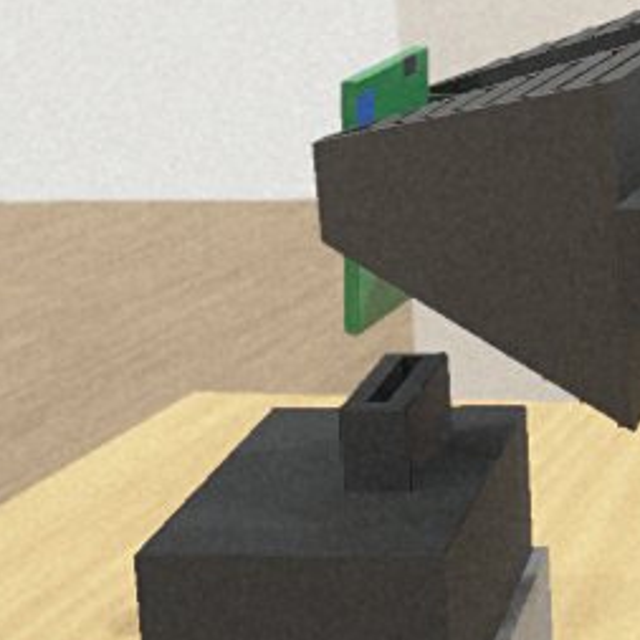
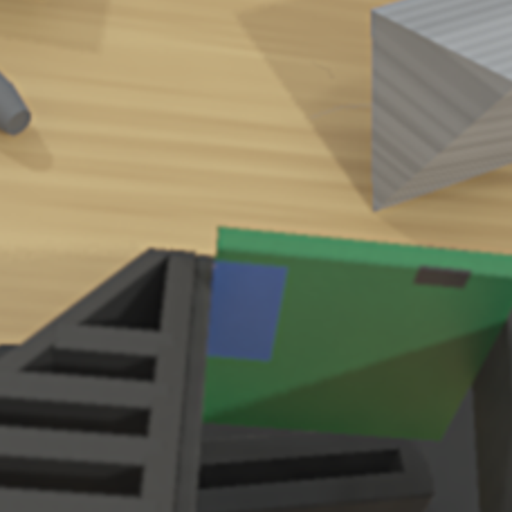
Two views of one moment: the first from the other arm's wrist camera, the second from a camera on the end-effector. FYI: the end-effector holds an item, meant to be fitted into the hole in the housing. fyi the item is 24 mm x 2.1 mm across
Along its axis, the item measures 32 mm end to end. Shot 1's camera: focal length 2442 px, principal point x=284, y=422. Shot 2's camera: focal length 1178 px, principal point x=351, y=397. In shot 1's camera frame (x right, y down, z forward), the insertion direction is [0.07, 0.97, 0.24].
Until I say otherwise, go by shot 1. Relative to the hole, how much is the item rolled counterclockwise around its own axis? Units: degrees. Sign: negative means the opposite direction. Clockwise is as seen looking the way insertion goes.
-11
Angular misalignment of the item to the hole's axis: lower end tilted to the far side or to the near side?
far side
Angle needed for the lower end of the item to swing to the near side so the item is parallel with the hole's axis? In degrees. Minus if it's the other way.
+5
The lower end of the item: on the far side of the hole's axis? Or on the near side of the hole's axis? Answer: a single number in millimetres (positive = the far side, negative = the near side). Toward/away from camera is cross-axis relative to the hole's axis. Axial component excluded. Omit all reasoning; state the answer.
+1.9
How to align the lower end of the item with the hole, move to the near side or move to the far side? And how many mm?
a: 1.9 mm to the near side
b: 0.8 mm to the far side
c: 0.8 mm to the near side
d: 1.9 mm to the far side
a
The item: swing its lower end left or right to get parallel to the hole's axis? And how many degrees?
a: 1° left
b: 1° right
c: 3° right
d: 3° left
c
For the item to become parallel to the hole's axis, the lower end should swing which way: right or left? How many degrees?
right, 3°
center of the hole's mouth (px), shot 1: x=395, y=378
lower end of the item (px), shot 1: x=388, y=309
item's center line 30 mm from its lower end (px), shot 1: x=385, y=78
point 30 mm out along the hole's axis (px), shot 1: x=382, y=146
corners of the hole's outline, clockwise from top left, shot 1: x=401, y=357, x=423, y=356, x=388, y=401, x=365, y=401
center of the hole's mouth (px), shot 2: x=291, y=469
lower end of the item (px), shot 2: x=322, y=423
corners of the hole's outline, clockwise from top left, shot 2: x=172, y=466, x=399, y=448, x=405, y=472, x=175, y=491
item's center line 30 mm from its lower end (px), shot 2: x=370, y=264
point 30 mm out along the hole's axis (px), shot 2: x=351, y=313
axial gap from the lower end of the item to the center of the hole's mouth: 8.7 mm
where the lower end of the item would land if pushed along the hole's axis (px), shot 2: x=306, y=461
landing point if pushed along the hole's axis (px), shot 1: x=392, y=375
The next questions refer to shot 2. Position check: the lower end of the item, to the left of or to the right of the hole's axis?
right
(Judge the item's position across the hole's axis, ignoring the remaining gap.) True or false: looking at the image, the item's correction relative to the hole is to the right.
False
